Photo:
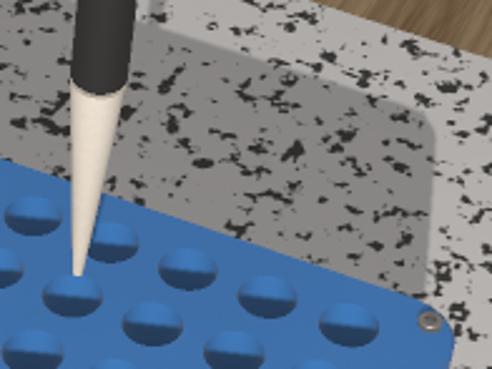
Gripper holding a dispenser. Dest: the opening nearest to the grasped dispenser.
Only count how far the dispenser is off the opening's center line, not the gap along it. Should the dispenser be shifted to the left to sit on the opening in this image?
Yes
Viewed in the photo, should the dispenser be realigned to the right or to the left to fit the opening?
Left
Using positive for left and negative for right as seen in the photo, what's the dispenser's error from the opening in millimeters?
-0.7 mm
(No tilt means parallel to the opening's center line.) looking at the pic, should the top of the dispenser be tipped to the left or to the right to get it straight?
left
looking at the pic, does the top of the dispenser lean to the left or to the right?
right
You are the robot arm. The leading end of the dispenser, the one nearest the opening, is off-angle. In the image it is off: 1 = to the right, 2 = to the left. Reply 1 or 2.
2
